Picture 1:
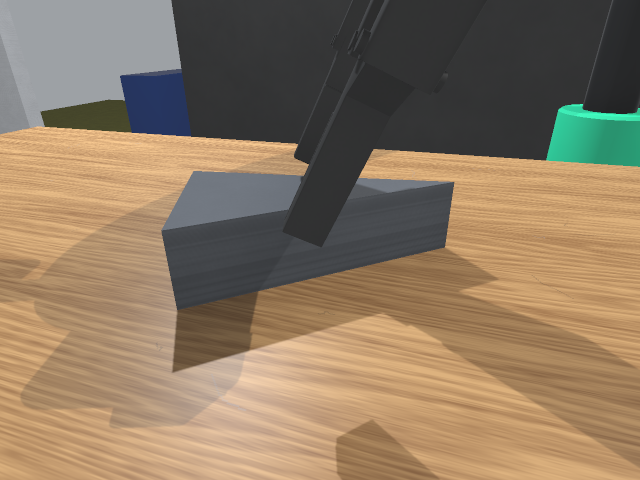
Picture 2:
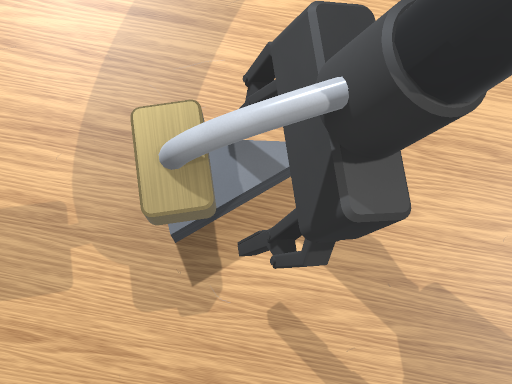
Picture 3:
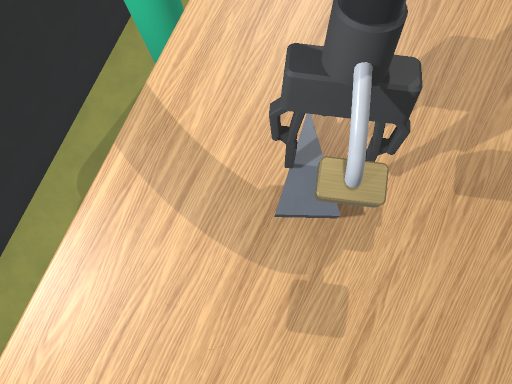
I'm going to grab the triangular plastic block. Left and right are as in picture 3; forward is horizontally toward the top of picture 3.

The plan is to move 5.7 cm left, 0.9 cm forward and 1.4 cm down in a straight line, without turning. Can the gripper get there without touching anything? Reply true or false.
false
